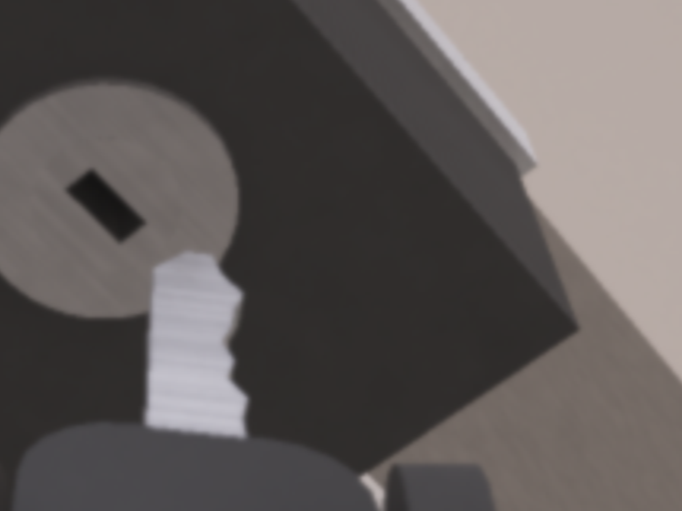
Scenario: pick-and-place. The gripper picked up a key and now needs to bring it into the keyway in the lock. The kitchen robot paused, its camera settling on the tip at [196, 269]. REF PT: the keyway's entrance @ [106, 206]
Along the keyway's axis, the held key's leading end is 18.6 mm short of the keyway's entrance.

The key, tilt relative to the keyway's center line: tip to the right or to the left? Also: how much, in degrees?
right, 3°
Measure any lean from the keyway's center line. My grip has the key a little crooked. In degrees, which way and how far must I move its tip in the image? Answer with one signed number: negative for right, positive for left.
3°
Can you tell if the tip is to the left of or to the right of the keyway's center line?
right
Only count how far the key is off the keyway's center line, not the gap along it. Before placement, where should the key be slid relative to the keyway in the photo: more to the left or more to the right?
It should be slid more to the left.
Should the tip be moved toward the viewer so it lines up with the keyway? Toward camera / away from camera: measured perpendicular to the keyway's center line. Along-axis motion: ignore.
no
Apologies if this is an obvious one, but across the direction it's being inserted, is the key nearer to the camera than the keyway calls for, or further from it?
nearer
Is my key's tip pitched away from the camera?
Yes.
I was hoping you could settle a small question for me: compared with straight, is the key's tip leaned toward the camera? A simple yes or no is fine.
No
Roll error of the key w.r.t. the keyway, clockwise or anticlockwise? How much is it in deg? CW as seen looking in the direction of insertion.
anticlockwise, 42°
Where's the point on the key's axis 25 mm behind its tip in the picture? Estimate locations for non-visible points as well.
[196, 458]
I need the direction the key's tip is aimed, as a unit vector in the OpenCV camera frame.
[0.00, -0.55, 0.83]
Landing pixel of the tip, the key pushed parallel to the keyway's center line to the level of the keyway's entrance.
[185, 149]
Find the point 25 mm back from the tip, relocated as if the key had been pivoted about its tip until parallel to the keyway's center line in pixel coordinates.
[216, 477]
